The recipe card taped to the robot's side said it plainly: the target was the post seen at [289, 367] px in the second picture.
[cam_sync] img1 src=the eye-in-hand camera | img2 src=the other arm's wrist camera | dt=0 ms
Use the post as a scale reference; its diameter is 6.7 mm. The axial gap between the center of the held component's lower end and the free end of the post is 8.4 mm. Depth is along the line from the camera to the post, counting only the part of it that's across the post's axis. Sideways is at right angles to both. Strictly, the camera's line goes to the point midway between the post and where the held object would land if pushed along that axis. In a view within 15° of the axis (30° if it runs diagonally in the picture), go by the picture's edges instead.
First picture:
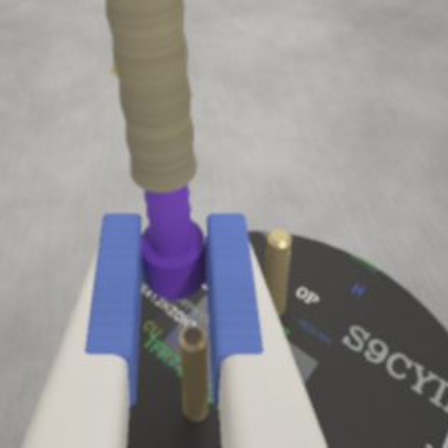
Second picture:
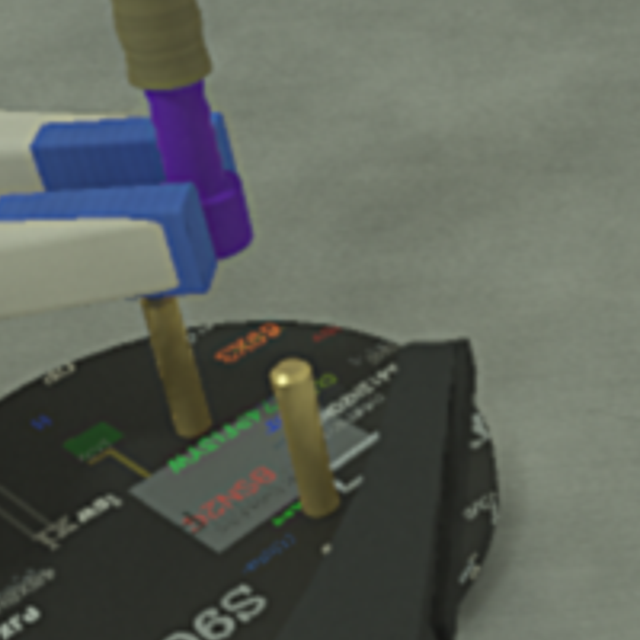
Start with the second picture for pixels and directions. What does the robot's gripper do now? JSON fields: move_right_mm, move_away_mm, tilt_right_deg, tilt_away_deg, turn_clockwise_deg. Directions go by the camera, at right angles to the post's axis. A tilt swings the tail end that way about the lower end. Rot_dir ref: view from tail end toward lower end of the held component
{"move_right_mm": 8.1, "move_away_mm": -33.5, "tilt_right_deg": 0, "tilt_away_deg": -2, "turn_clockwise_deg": 0}
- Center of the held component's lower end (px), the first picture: (176, 273)
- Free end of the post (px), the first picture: (279, 235)
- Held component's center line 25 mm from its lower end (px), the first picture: (167, 201)
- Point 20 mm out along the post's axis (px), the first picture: (283, 183)
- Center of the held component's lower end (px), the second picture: (211, 243)
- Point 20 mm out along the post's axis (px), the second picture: (268, 273)
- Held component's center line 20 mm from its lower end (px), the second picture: (189, 149)
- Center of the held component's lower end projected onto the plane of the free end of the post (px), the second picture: (221, 279)
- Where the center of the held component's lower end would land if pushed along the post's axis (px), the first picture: (177, 294)
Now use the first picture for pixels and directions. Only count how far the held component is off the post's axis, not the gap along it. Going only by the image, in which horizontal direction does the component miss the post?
Leftward
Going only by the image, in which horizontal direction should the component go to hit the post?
Rightward
